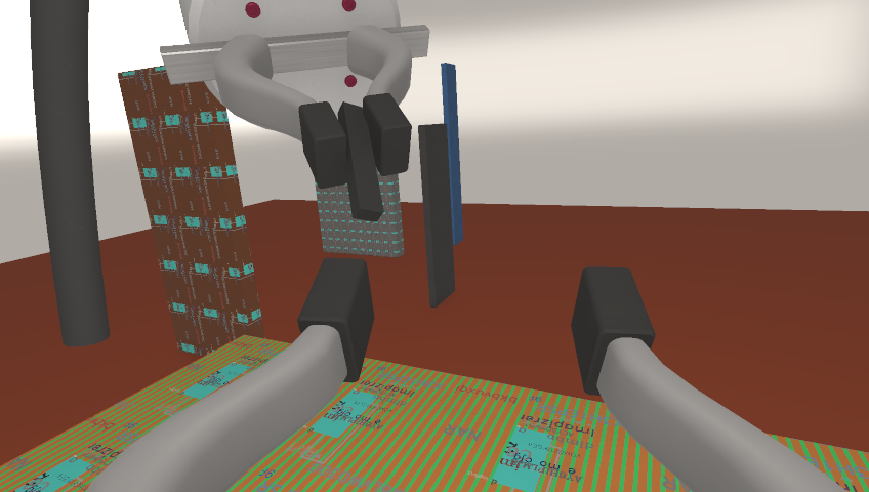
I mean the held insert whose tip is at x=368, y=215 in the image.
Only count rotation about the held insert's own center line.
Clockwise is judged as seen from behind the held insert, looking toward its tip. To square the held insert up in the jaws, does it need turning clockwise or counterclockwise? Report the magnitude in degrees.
20 degrees clockwise
